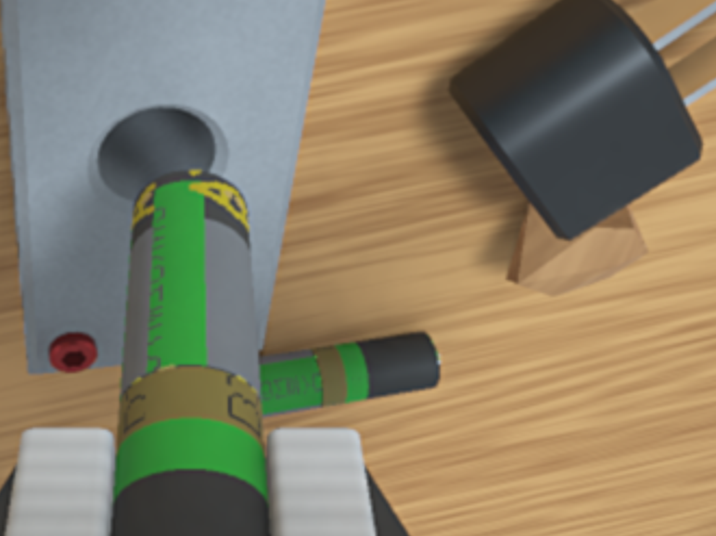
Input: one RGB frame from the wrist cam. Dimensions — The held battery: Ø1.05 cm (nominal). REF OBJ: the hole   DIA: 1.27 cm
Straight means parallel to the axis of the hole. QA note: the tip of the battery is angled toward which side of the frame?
Right

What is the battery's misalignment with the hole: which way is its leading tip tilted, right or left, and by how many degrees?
Right, 11 degrees

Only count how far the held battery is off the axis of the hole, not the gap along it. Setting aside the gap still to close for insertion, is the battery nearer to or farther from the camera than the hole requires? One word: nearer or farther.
nearer

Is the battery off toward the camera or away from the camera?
toward the camera

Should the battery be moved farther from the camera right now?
Yes

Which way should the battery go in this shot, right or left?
It should go left.
